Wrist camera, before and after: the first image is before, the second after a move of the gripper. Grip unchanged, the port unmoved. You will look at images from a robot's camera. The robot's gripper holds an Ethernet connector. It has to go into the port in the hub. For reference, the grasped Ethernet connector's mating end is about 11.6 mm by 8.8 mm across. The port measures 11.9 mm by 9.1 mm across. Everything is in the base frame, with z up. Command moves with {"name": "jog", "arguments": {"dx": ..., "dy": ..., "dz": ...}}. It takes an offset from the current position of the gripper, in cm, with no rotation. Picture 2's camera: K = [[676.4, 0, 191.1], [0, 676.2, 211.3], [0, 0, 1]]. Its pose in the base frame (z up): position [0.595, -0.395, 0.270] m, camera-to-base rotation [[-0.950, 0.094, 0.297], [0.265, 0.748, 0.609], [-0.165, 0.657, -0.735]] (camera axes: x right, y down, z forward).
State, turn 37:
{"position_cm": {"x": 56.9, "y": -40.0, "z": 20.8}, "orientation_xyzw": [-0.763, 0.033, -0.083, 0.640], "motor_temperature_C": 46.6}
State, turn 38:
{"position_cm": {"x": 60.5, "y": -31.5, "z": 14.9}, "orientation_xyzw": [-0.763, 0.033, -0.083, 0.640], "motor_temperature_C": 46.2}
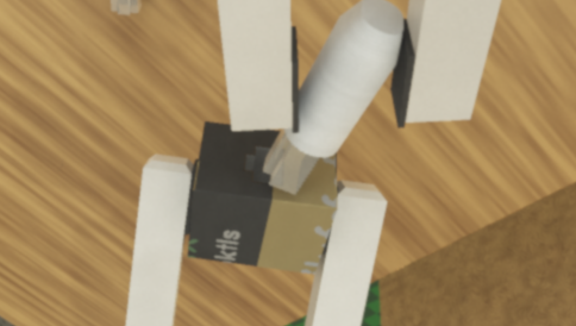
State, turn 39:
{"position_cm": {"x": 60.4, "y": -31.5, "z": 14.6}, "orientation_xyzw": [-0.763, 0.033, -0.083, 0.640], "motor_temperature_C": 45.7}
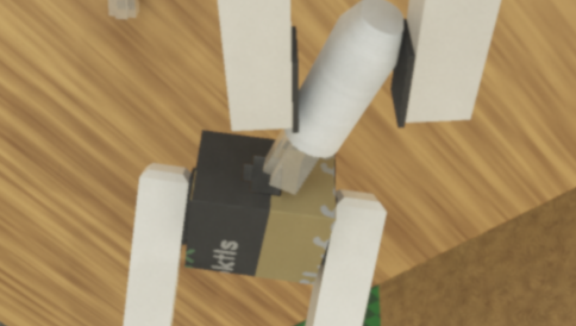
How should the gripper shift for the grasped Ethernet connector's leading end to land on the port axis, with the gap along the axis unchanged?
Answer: {"name": "jog", "arguments": {"dx": 0.4, "dy": -0.2, "dz": -0.1}}
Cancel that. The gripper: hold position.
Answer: {"name": "jog", "arguments": {"dx": 0.0, "dy": 0.0, "dz": 0.0}}
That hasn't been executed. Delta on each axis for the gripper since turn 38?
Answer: {"x": -0.1, "y": 0.0, "z": -0.3}
